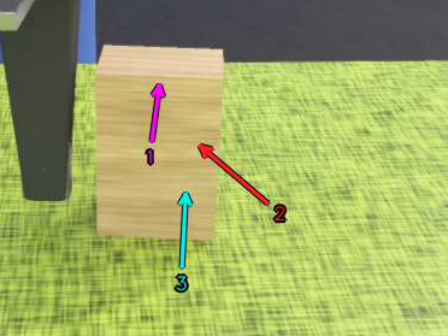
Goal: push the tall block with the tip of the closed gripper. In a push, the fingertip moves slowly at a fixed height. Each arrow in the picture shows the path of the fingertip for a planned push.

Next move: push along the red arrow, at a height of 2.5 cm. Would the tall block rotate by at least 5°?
Yes
